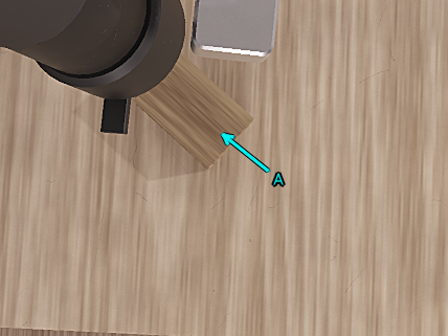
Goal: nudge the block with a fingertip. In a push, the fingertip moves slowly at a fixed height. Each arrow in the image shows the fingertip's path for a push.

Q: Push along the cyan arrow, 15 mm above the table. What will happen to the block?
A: It slides along with almost no turn.

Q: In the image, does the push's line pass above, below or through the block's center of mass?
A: Through it

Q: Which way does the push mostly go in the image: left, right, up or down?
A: left
